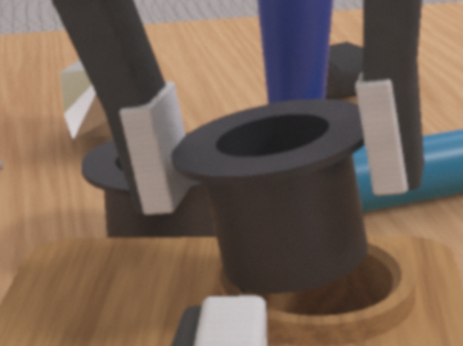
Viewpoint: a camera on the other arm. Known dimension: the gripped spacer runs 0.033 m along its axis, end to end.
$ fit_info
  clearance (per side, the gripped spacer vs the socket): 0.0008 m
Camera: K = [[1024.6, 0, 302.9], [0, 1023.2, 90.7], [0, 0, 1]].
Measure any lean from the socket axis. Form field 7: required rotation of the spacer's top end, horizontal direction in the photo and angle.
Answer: Right, 9°
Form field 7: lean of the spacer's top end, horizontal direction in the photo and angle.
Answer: Left, 9°
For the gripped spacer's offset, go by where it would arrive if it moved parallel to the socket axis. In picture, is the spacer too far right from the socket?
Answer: No
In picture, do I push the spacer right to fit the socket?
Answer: Yes
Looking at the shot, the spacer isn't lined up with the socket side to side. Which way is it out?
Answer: Left
